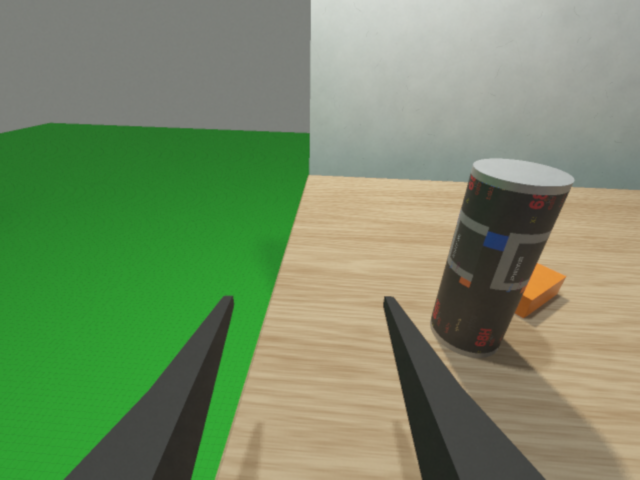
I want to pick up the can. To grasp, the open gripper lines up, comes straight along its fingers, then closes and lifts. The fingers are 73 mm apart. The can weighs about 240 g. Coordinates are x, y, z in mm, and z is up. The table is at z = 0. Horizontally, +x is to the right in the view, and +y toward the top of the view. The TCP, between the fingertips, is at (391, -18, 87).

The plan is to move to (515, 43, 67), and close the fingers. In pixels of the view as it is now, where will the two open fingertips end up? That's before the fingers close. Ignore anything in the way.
(438, 266) and (542, 267)

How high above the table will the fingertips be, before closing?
67 mm

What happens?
It's held firmly, and lifts cleanly.
